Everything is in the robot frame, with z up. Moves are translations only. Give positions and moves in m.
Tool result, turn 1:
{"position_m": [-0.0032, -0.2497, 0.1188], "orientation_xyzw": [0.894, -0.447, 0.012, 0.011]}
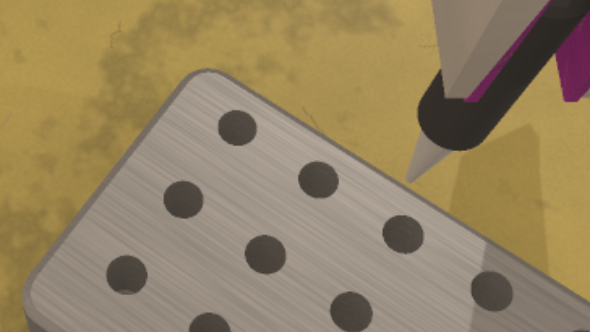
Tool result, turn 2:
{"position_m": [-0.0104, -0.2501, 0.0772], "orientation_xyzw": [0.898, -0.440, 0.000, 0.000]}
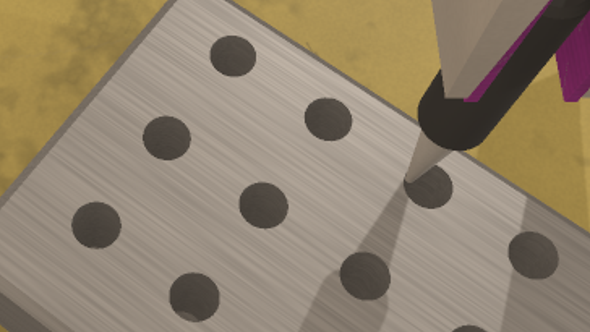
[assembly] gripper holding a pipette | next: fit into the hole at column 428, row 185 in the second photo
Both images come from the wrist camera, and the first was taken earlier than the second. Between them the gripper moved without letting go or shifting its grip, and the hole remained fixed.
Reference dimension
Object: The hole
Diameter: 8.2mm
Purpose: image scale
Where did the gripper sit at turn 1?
[-0.0032, -0.2497, 0.1188]

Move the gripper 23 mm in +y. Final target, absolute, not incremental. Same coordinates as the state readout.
[-0.0104, -0.2271, 0.0772]

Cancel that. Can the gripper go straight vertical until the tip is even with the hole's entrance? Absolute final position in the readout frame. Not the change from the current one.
[-0.0104, -0.2501, 0.0770]
